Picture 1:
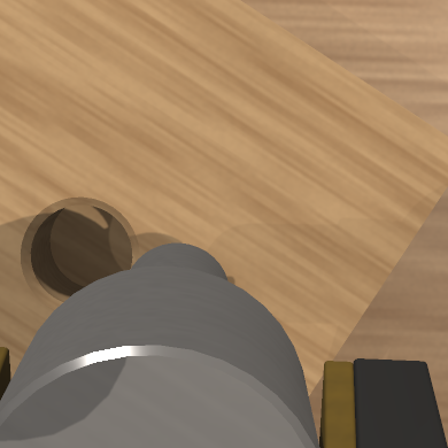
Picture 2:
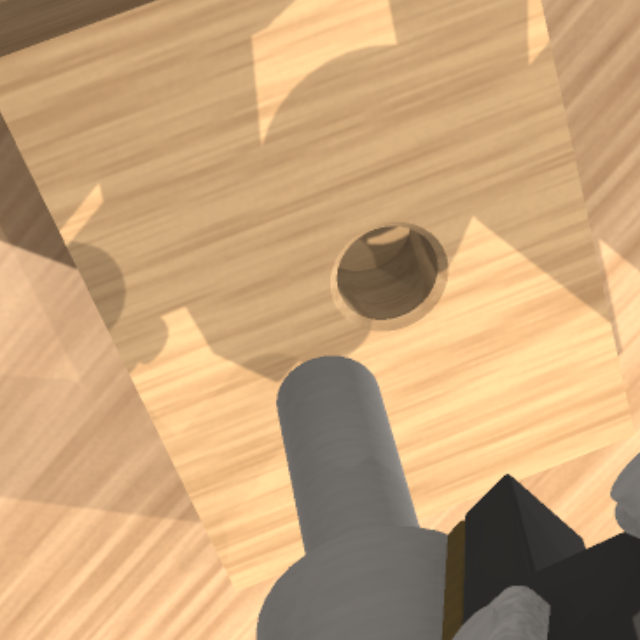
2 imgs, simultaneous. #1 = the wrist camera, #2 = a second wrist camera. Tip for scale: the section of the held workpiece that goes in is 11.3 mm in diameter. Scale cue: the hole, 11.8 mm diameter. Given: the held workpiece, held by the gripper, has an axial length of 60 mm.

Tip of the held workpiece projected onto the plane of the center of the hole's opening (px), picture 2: [306, 347]
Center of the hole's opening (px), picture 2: [389, 278]
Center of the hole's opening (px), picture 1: [80, 256]
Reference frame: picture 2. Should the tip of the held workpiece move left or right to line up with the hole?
Right
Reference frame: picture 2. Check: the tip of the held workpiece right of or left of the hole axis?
Left
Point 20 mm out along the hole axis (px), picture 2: [438, 370]
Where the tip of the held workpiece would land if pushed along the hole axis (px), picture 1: [186, 278]
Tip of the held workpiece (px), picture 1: [176, 295]
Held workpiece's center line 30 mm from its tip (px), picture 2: [370, 574]
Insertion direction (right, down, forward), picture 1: [-0.01, -0.05, 1.00]
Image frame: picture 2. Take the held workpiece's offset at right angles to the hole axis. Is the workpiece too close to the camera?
No.
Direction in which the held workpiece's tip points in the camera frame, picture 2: [-0.21, -0.62, 0.75]
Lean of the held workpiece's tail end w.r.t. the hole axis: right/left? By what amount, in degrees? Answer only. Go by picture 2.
Left, 5°
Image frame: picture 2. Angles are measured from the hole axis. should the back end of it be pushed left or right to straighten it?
right
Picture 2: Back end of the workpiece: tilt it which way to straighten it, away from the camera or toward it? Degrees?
Away from the camera, 2°
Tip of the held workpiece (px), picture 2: [328, 400]
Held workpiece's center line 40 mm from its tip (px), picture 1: [160, 420]
